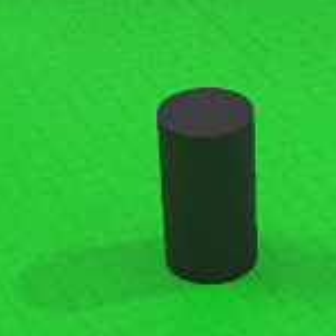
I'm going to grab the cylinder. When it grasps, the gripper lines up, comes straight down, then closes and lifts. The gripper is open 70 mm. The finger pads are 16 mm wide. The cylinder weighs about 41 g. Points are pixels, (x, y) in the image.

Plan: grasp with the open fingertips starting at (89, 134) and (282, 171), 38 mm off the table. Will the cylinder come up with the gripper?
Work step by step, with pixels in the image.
Way in: clear.
The fingers overlap it by 20 mm from their tips.
Width at the pads: 30 mm
Once gripped, the pads press on it head-on.
Weight: about 41 g
Center of mass: (208, 186), 4 mm horizontally from the middle of where it's gripped
The pads can hold that.
Answer: Yes.
